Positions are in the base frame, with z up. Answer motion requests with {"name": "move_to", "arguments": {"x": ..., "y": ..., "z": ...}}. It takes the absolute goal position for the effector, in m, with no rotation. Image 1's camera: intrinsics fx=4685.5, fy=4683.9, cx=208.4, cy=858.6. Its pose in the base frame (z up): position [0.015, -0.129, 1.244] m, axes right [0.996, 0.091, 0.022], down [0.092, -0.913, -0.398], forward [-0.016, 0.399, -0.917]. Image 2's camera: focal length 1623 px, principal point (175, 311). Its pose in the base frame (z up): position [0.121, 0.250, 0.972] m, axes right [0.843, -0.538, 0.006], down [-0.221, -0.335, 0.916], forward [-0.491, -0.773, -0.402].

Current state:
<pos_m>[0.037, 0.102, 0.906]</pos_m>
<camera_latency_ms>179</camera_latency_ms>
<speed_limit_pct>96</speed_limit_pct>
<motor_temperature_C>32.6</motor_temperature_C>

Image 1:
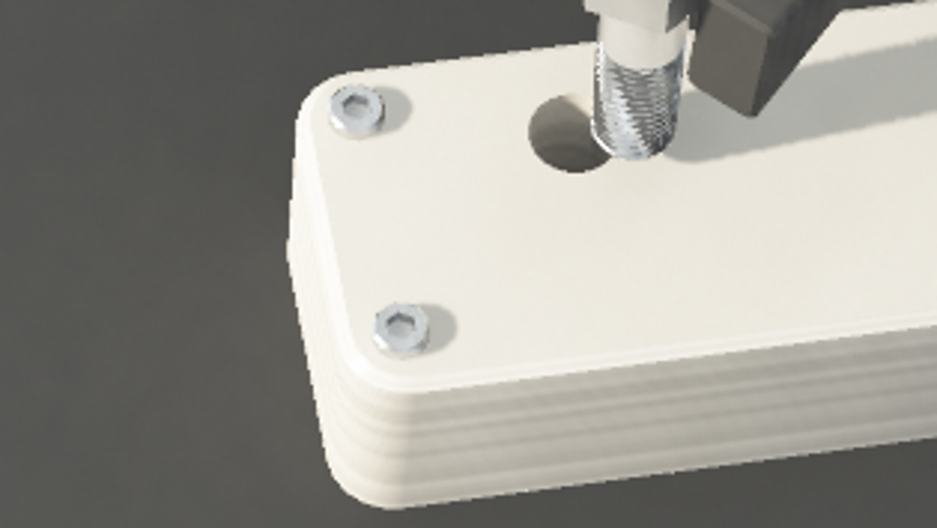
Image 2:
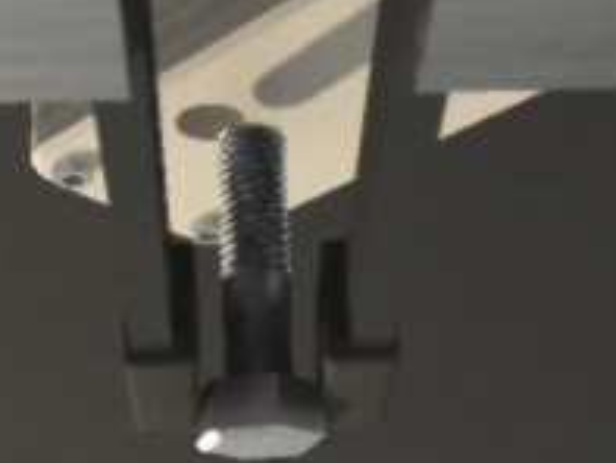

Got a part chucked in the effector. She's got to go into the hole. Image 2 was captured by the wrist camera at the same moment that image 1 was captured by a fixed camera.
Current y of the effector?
0.102 m

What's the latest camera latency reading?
179 ms
